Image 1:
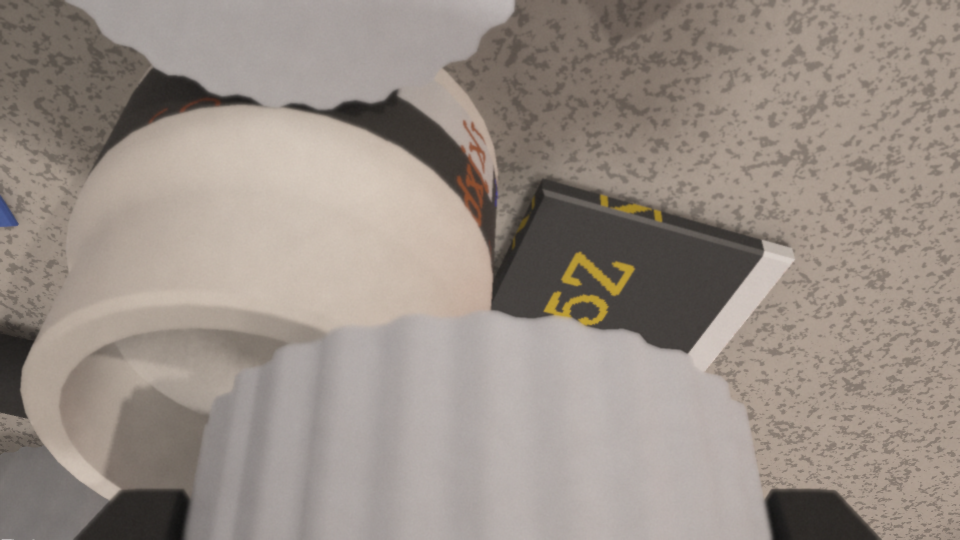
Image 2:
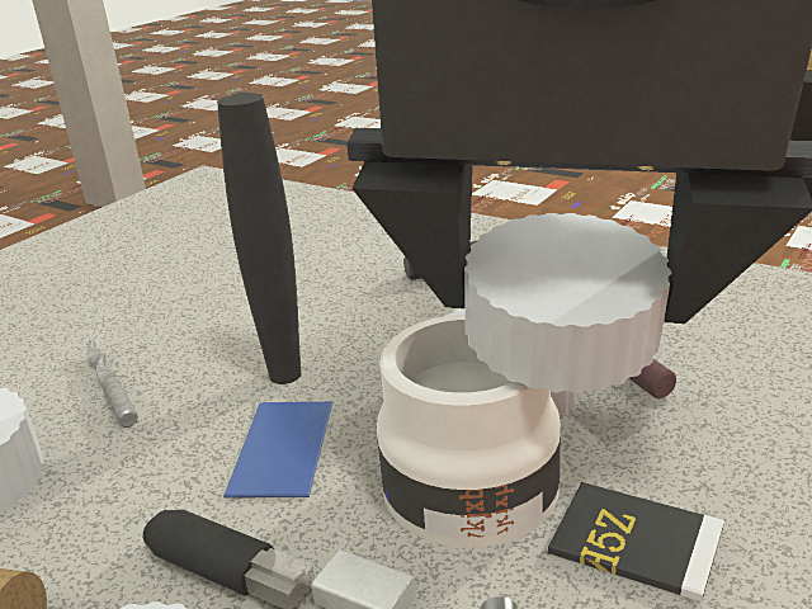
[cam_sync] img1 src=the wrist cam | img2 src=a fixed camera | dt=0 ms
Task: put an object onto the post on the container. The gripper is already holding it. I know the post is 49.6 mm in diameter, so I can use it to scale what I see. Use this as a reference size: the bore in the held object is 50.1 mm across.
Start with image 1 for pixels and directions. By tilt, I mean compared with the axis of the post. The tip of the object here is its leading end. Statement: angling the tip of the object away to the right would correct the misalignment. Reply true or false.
true
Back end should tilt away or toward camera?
toward
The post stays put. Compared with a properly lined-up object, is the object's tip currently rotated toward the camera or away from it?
The tip is rotated 8° toward the camera.
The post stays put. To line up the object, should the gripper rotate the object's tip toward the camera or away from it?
Rotate the tip 8° away from the camera.
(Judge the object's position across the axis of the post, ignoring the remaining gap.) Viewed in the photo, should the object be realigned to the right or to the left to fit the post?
Left
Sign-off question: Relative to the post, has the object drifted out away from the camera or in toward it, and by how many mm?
In toward the camera, 12.2 mm
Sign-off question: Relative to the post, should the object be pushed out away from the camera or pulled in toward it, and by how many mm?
Out away from the camera, 12.2 mm
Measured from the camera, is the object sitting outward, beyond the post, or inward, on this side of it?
Inward
